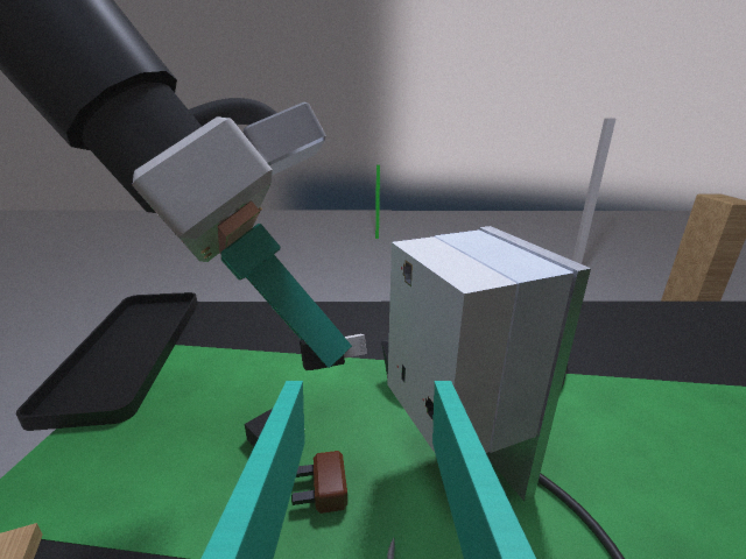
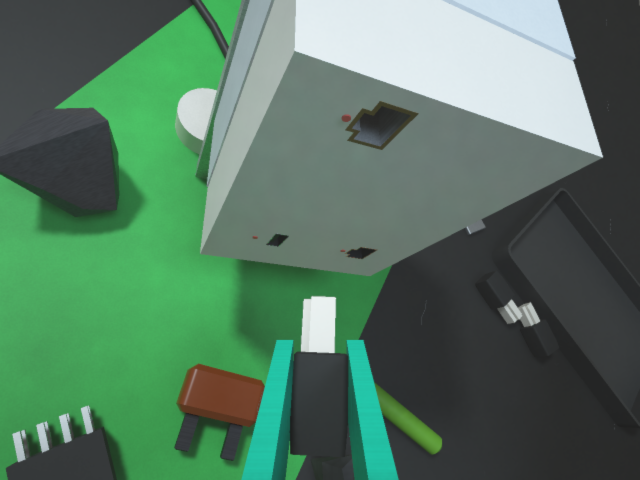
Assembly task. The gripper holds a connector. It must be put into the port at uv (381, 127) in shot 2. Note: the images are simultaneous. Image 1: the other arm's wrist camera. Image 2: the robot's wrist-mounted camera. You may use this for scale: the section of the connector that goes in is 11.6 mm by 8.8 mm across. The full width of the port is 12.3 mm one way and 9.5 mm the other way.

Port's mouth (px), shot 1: (408, 273)
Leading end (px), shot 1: (364, 343)
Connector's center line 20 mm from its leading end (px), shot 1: (332, 349)
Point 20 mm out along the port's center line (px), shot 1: (378, 278)
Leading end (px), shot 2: (323, 301)
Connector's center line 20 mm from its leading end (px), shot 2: (320, 375)
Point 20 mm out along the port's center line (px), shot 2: (386, 208)
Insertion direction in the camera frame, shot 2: [0.00, -0.93, 0.37]
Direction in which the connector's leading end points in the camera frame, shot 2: [0.04, -0.92, 0.38]
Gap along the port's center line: 30.3 mm
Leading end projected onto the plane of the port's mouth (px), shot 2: (323, 205)
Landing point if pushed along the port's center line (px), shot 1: (408, 334)
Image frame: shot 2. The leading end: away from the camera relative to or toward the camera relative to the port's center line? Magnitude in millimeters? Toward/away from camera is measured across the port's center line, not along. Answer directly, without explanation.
37.8 mm away
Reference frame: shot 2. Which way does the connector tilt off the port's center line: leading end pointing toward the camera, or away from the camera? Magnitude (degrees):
1 degree away
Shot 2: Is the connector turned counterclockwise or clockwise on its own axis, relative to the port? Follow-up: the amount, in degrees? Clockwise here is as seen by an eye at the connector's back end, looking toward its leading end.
24 degrees counterclockwise
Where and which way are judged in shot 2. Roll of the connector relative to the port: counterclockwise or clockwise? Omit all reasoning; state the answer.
Counterclockwise
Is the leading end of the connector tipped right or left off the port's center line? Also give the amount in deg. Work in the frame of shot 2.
2 degrees right
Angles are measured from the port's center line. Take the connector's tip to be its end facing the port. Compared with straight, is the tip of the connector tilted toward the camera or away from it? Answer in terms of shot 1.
The tip is tilted 2° toward the camera.
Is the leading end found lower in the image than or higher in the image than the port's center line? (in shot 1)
Lower
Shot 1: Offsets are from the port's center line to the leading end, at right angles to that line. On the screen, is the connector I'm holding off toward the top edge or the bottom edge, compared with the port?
bottom
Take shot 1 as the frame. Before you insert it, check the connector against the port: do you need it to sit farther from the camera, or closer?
Closer
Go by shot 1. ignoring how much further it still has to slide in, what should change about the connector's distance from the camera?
make it closer
